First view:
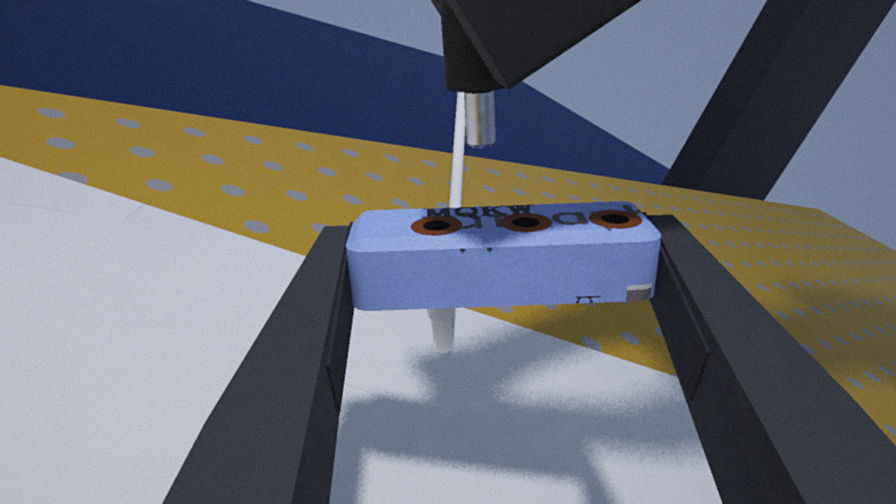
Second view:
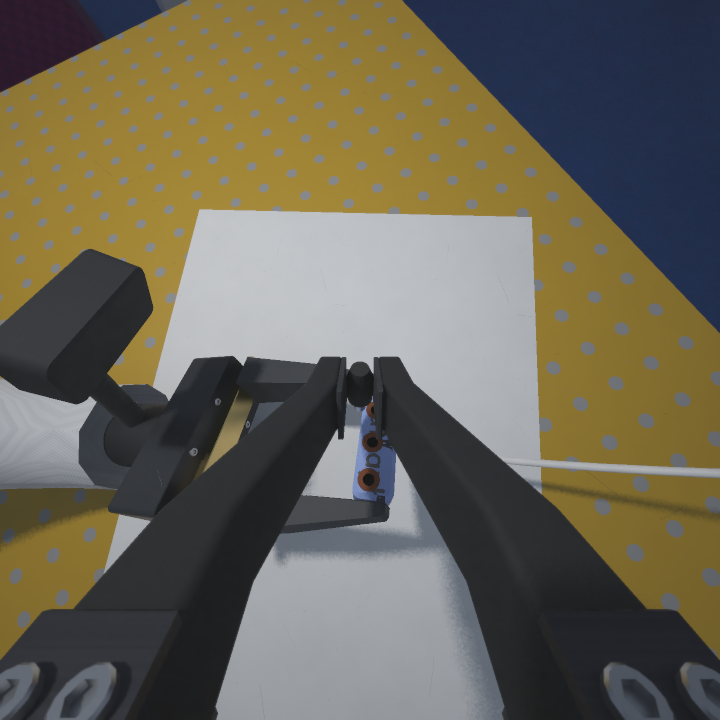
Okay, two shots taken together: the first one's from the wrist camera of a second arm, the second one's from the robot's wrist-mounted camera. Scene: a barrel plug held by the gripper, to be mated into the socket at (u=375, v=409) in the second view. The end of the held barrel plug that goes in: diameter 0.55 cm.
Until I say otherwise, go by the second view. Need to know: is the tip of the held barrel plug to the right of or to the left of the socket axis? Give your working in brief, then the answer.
Leading end at [360, 407], socket at [375, 409]
Gap along the axis ≈ 19.1 mm
Pushed straight in, it lands at [360, 423]
Its miss has a component of 15.1 px to the left
Scale that way ≈ 1.77 px/mm
Offset = 15.1 / 1.77 = 8.5 mm
Answer: left
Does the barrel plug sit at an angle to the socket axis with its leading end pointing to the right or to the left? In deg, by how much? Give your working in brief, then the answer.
Leading end at [360, 407]
30 mm back along its center line: [360, 372]
If it were straight, that would be at [359, 374]
The difference has a component of 0.0 px to the right
At about 2.37 px/mm, that's 0.0 / 2.37 = 0.0 mm
Its rear end leans asin(0.0 / 30) = 0° that way
Answer: 0 deg
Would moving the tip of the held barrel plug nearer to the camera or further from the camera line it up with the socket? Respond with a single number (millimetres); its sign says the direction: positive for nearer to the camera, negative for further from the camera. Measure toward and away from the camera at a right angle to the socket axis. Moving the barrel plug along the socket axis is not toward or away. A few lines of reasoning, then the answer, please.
The second view: leading end at [360, 407], socket at [375, 409]
The first view: leading end at [481, 145], socket at [436, 225]
Let g be the gap along the axis, d the offset away from the second view's camera, and s the offset to the right in the second view
s ≈ -8.5 mm
In the second view it looks 0.4 mm out along the axis: 0.45 g + 0.89 d + 0.05 s = 0.4
In the first view it looks 14.8 mm out along the axis: 0.93 g - 0.02 d + 0.37 s = 14.8
Solving: g = 19.1 mm, d = -8.7 mm
Answer: -8.7
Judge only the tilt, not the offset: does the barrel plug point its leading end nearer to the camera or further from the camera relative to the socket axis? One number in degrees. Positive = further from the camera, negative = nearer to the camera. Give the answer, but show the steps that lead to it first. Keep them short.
If it were straight, the barrel plug would be seen about 27° from end-on
It's seen about 29° from end-on
Its rear end leans 29 - 27 = 2° further from the camera, so its leading end points nearer to the camera
Answer: -2
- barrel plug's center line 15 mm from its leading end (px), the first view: [477, 63]
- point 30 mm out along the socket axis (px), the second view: [378, 382]
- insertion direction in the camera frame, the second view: [0.00, 0.59, 0.81]
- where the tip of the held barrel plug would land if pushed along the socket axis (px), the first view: [482, 238]
